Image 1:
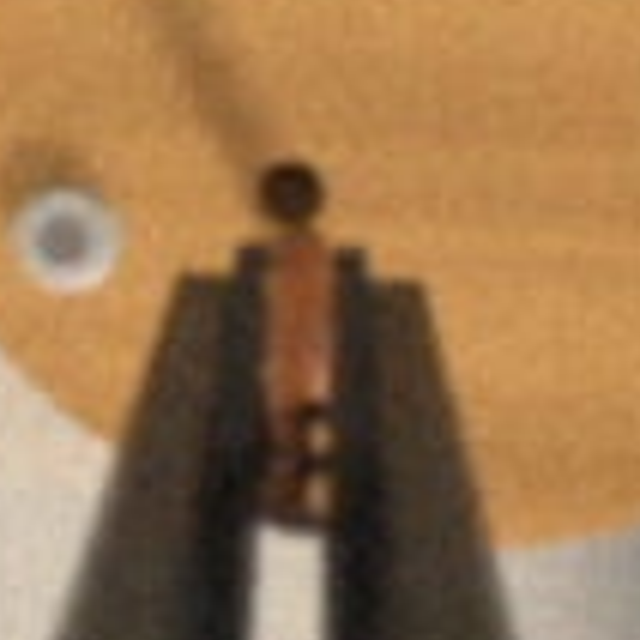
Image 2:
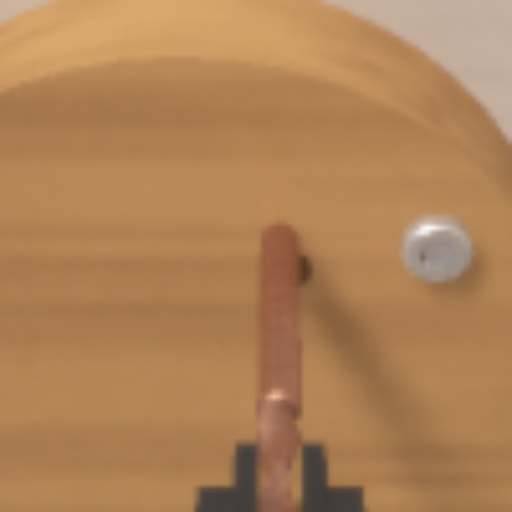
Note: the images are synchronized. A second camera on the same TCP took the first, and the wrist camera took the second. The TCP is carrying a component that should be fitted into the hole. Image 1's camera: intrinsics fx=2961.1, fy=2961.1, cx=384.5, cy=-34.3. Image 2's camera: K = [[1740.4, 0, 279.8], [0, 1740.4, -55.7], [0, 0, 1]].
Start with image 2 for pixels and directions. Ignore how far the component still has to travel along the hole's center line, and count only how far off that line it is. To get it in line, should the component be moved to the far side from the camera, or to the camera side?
To the far side from the camera, 4 mm.
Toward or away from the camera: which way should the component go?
Away from the camera
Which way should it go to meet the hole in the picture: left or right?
Right
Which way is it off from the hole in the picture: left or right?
Left
